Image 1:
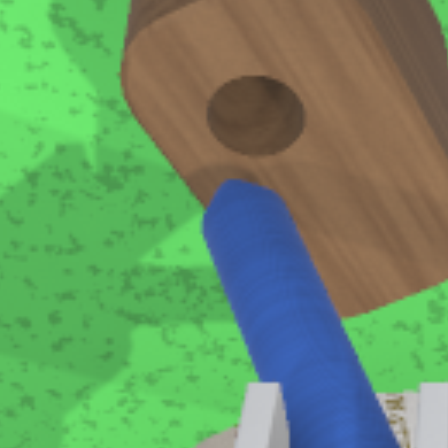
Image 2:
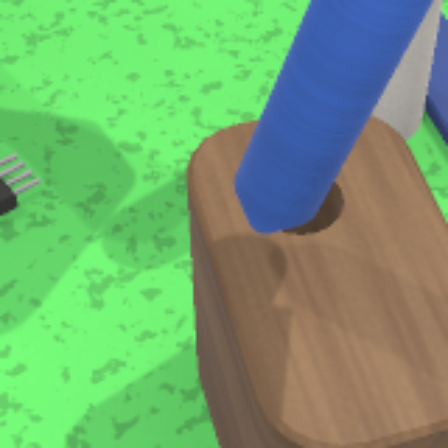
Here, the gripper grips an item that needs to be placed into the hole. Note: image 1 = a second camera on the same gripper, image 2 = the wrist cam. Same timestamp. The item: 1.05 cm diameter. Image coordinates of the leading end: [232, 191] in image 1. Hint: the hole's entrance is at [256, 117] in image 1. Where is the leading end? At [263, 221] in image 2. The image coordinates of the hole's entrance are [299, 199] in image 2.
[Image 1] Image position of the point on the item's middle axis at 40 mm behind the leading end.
[329, 418]

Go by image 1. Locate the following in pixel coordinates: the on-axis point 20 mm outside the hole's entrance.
[255, 221]

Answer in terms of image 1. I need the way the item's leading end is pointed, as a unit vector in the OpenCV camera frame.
[-0.40, -0.66, 0.64]

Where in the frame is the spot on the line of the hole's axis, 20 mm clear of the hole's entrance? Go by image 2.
[307, 86]

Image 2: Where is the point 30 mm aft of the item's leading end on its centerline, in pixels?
[347, 48]

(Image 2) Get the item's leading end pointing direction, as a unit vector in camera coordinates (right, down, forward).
[-0.40, 0.56, 0.73]

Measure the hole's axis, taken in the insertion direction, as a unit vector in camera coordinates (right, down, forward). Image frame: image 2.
[-0.14, 0.61, 0.78]

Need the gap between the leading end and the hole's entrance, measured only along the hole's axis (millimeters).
4.2 mm

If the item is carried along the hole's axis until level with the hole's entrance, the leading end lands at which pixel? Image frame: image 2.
[262, 242]

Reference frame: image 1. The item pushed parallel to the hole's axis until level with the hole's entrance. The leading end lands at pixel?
[232, 170]

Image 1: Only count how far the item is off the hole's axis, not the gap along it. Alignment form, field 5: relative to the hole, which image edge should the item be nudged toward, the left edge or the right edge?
Right edge

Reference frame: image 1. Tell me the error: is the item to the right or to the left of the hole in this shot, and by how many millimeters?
To the left, 2.7 millimeters

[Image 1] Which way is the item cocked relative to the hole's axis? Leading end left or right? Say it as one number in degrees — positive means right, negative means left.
-15

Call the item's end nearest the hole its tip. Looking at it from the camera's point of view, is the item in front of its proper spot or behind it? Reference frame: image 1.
behind

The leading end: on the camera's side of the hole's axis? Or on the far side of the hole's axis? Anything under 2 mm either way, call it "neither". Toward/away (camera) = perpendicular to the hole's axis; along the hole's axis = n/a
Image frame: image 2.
Camera's side
